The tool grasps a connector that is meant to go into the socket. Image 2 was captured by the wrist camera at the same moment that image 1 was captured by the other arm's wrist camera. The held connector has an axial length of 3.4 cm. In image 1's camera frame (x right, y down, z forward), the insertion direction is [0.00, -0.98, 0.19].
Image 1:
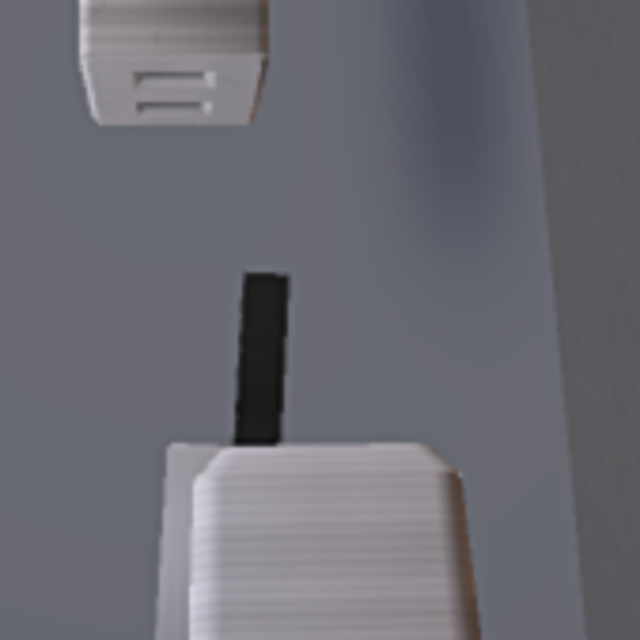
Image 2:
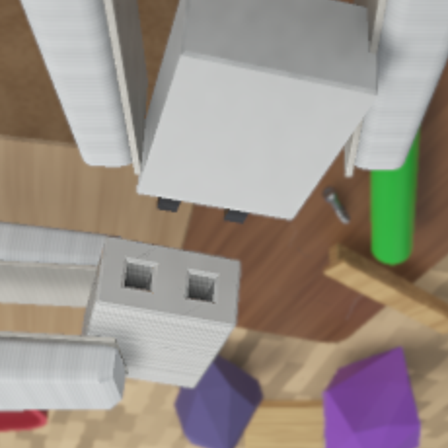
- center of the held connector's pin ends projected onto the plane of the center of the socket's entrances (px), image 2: (183, 247)
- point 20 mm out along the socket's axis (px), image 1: (174, 463)
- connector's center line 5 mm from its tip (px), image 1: (259, 375)
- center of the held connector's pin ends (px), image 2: (200, 207)
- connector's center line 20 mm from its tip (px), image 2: (243, 117)
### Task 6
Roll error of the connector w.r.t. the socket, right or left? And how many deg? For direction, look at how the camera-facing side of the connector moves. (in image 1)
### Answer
left, 2°
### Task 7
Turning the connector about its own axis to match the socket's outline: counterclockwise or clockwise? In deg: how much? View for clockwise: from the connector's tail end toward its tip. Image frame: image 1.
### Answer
clockwise, 2°
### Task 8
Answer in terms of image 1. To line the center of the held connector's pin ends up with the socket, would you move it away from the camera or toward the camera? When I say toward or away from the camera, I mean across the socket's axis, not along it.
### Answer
toward
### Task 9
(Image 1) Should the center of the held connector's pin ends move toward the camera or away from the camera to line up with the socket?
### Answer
toward
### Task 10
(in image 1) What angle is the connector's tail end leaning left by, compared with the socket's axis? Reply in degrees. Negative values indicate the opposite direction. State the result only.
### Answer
4
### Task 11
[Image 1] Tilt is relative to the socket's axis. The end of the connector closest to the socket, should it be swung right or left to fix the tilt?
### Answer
It should be swung left.
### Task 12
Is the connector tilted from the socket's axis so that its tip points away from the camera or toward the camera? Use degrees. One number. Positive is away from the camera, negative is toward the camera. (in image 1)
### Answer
1
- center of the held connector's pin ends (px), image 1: (264, 283)
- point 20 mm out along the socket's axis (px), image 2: (207, 200)
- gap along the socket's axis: 10.3 mm
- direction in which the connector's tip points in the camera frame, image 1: [0.06, -0.98, 0.20]
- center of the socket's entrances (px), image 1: (174, 95)
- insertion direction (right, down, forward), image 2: [-0.26, 0.41, 0.87]
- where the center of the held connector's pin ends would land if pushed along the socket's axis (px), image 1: (262, 99)
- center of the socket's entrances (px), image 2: (171, 280)
